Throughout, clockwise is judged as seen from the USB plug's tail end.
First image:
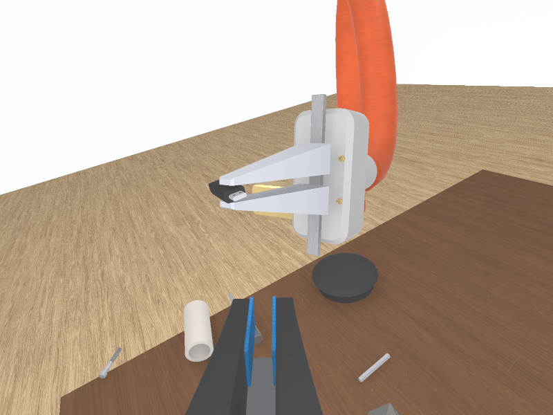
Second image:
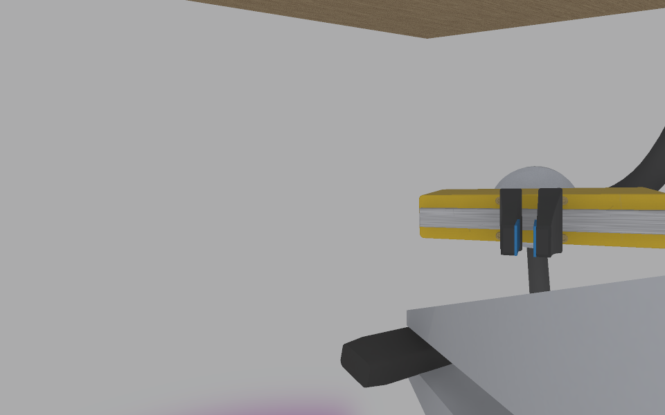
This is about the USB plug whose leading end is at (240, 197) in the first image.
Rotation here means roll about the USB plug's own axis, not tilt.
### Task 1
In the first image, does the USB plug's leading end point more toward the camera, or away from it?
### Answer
Toward

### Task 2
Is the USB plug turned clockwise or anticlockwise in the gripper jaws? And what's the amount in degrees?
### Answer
Clockwise, 18°
